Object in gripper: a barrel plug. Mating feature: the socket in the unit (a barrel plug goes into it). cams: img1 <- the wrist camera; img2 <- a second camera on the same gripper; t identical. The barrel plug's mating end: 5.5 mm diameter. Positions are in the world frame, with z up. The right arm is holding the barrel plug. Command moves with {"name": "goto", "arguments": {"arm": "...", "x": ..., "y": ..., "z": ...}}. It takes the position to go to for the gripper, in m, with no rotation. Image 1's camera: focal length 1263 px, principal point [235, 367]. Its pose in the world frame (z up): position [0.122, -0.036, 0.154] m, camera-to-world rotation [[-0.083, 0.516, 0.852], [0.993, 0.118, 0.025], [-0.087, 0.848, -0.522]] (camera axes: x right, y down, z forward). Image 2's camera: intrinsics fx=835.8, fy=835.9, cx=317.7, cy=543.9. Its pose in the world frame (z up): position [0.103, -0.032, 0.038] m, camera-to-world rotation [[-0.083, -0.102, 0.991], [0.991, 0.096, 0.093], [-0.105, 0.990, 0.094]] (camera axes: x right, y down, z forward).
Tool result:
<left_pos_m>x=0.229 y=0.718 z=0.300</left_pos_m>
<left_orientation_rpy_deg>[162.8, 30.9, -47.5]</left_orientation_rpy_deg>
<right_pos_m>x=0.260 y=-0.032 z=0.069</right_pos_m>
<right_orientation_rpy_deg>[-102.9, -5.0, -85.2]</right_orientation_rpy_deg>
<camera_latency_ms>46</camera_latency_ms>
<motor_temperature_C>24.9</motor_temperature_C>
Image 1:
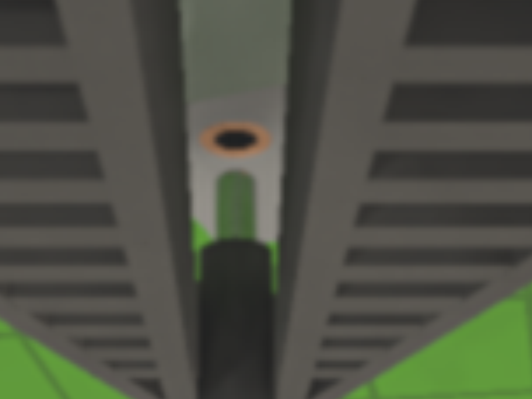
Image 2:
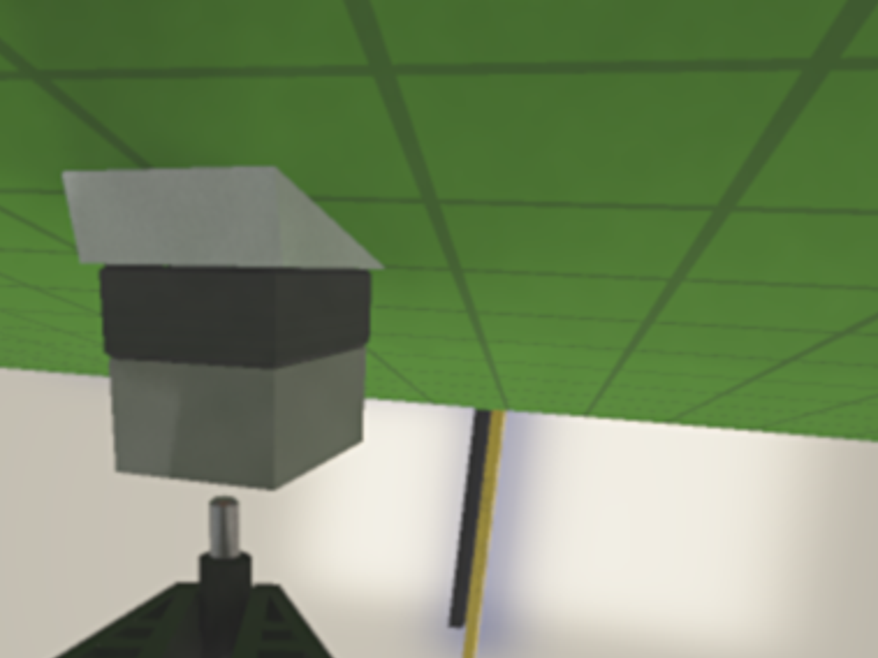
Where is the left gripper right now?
x=0.229 y=0.718 z=0.300
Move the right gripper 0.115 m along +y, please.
{"name": "goto", "arguments": {"arm": "right", "x": 0.260, "y": 0.083, "z": 0.069}}
